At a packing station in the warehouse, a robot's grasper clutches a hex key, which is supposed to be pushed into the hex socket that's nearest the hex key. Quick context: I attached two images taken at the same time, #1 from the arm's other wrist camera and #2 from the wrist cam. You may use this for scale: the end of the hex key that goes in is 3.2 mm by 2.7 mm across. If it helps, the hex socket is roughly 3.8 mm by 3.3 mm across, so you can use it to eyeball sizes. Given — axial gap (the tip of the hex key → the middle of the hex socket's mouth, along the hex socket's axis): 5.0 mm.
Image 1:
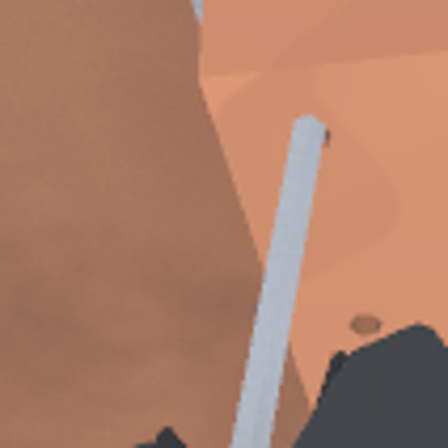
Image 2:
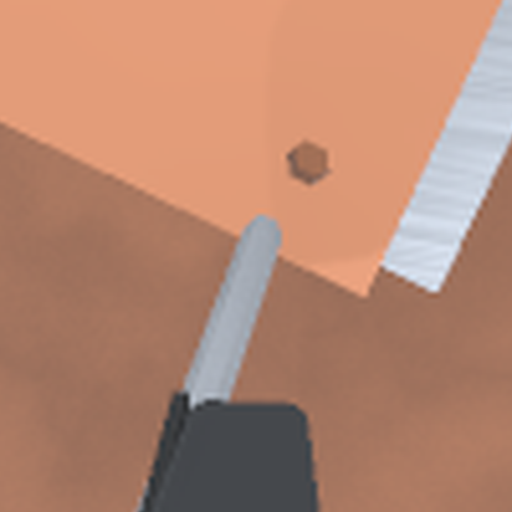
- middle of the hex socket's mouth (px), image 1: [312, 135]
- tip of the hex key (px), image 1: [309, 128]
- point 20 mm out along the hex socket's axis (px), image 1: [312, 291]
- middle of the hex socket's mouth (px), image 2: [308, 163]
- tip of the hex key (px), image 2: [263, 231]
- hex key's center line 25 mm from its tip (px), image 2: [214, 368]
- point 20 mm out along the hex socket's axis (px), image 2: [268, 221]
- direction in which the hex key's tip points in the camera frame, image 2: [0.06, -0.56, 0.83]
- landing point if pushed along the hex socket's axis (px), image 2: [273, 216]
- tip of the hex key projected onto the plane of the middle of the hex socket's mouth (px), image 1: [309, 91]

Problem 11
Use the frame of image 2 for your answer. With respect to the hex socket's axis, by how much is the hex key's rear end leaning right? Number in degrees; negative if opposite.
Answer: 1

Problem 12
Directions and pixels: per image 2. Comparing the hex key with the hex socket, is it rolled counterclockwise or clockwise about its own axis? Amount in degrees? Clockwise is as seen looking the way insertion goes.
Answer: Hard to tell from this view: probably between 17° clockwise and 14° counterclockwise. A closer look or another angle would help.

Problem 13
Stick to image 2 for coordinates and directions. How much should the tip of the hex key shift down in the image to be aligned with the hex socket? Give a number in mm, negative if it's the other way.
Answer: -4.4

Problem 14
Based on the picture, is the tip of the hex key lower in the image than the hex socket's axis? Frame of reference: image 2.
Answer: yes

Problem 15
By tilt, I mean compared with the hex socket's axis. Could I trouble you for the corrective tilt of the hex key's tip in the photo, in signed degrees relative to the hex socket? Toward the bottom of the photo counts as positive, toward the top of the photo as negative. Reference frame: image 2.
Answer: +9°

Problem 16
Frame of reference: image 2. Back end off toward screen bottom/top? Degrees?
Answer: Toward screen bottom, 9°

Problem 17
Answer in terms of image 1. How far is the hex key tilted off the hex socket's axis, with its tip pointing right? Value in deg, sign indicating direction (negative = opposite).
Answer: 6

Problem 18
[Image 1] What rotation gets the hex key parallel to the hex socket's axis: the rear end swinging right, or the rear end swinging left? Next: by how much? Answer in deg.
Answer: right, 6°
